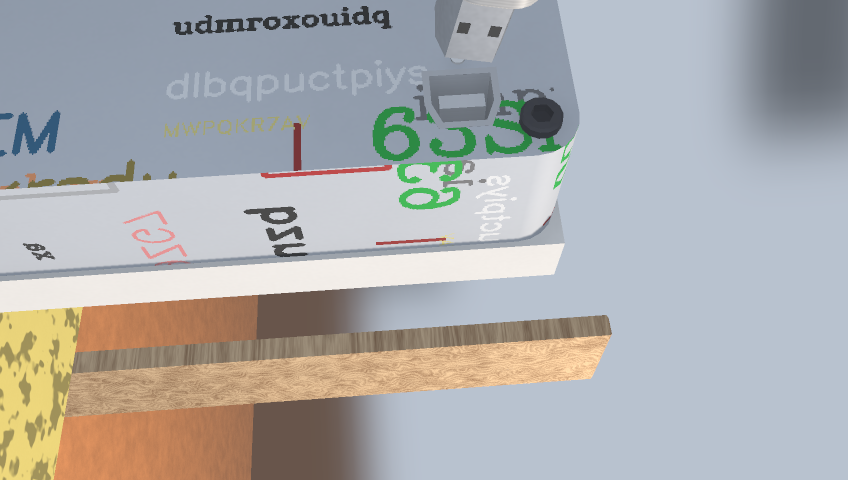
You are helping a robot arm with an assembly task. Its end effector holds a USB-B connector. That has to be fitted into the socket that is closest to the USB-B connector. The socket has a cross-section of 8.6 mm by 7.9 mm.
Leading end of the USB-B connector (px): (467, 36)
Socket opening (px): (462, 97)
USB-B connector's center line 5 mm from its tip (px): (477, 7)
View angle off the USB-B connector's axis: 41°
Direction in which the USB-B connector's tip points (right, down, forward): [-0.17, 0.41, 0.90]
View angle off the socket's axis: 37°
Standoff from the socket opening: 0.016 m
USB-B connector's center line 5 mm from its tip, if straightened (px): (469, 6)
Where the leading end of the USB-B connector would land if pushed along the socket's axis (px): (461, 114)
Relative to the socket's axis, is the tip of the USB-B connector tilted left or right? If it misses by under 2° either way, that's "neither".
Left
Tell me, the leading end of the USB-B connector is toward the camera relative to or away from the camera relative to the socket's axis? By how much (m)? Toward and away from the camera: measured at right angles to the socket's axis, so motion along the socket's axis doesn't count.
Toward, 0.003 m
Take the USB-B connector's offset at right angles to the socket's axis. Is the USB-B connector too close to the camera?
Yes.
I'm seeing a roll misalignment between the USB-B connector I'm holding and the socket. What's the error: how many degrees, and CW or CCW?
4° CW
